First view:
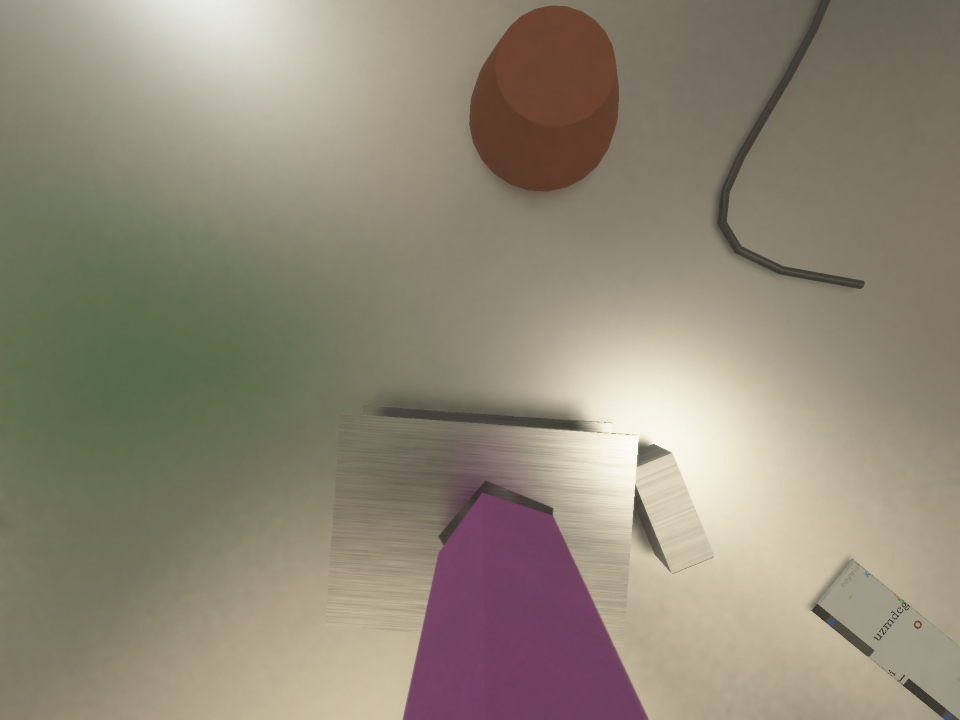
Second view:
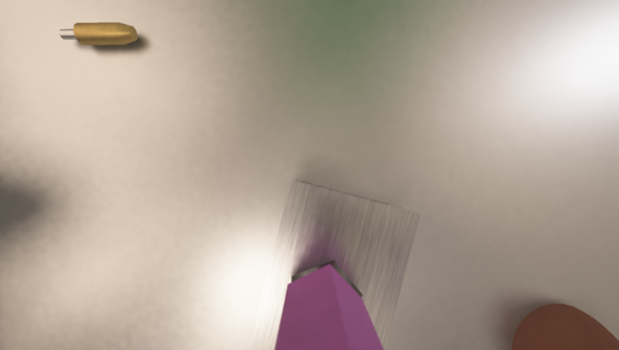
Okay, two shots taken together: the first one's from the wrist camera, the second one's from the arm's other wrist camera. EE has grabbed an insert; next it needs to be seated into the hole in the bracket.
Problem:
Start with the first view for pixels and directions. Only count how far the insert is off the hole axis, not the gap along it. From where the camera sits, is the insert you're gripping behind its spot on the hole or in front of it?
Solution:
Behind

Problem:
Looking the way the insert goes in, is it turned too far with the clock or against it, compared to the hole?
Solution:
Against it

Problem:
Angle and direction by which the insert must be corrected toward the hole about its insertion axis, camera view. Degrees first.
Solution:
4° clockwise

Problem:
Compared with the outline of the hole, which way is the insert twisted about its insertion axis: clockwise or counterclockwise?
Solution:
It's twisted counterclockwise.
